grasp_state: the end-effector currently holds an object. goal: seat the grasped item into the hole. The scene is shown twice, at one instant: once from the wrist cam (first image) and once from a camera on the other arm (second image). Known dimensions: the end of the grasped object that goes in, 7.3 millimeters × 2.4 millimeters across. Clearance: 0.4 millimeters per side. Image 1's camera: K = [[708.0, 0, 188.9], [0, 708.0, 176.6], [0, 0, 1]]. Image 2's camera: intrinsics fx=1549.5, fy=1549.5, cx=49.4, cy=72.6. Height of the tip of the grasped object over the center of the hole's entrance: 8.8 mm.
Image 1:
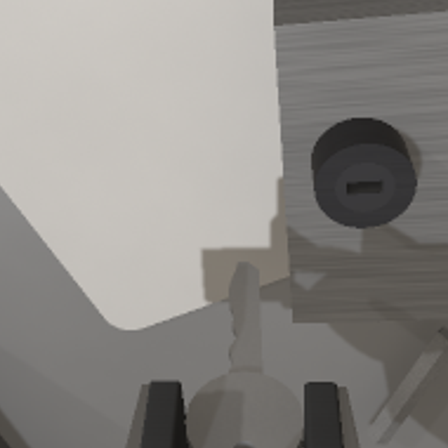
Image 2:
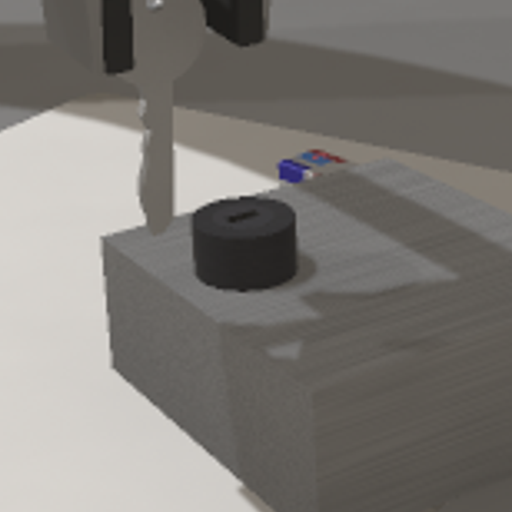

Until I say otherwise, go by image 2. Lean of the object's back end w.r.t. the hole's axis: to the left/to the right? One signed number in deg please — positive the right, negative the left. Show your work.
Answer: Tip at (155,232)
30 mm back along its center line: (153,93)
If it were straight, that would be at (144,91)
The difference has a component of 8.7 px to the right
At about 5.14 px/mm, that's 8.7 / 5.14 = 1.7 mm
Its back end leans asin(1.7 / 30) = 3° that way, so its tip points to the left
=> 3

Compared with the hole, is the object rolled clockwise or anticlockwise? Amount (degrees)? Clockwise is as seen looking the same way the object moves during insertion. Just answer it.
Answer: Clockwise, 2°

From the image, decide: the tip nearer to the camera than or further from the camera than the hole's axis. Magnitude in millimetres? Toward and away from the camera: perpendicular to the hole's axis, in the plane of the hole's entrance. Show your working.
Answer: Image 2: tip at (155,232), hole at (242,216)
Image 1: tip at (242,265), hole at (365,187)
Let g be the gap along the axis, d the offset away from image 2's camera, and s the offset to the right in image 2
s ≈ -18.3 mm
In image 2 it looks -2.3 mm out along the axis: 0.92 g + 0.39 d + 0.01 s = -2.3
In image 1 it looks 11.9 mm out along the axis: 0.55 g - 0.65 d + 0.53 s = 11.9
Solving: g = 8.7 mm, d = -25.9 mm
=> Nearer, 25.9 mm

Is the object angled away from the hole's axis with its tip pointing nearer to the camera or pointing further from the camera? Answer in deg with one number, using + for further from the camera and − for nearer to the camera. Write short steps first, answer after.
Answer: If it were straight, the object would be seen about 66° from end-on
It's seen about 64° from end-on
Its back end leans 66 - 64 = 2° nearer to the camera, so its tip points further from the camera
=> 2
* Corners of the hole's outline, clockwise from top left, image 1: (346,182), (383,180), (383,192), (347,194)
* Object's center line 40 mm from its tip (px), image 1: (244,412)
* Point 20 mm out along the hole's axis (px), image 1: (376,240)
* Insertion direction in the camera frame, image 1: [0.09, -0.53, 0.85]
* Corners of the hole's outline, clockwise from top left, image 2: (223,218), (254,210), (262,214), (230,223)
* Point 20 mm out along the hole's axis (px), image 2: (237,130)
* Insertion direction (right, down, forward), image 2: [0.09, 0.95, 0.30]
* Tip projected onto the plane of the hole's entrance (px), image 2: (158,272)
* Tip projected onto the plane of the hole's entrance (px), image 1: (243,242)

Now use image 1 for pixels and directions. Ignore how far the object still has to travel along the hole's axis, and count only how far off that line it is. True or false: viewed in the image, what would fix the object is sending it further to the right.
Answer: True

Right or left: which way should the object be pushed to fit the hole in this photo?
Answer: It should be pushed to the right.

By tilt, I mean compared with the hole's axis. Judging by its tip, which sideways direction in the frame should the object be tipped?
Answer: Right
